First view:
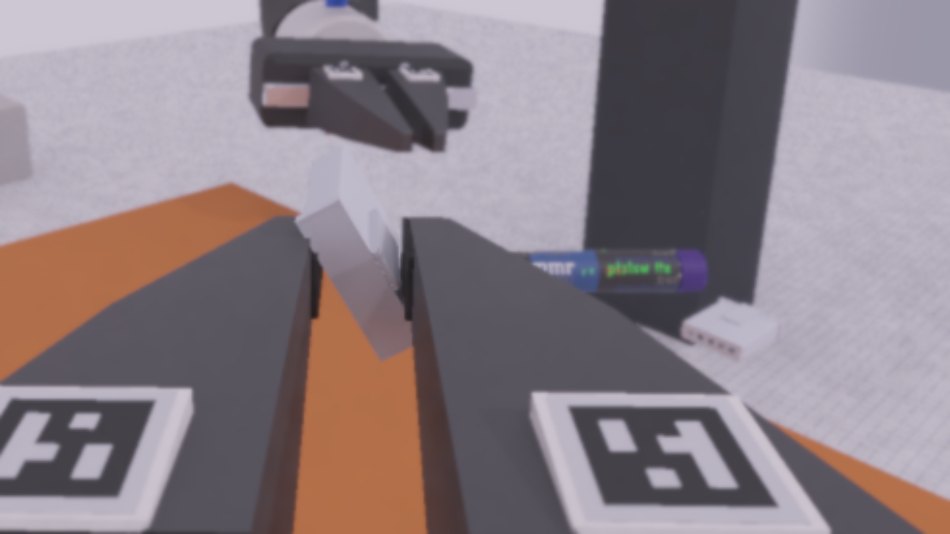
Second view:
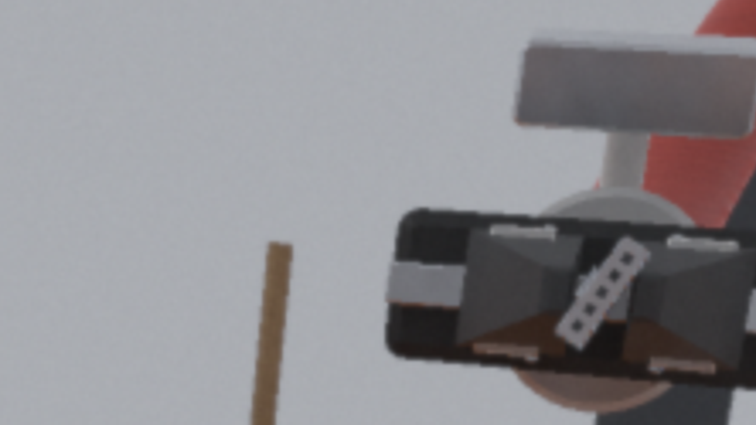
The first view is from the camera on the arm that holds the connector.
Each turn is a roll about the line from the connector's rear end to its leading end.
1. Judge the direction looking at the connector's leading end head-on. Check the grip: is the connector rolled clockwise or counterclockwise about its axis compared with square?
clockwise
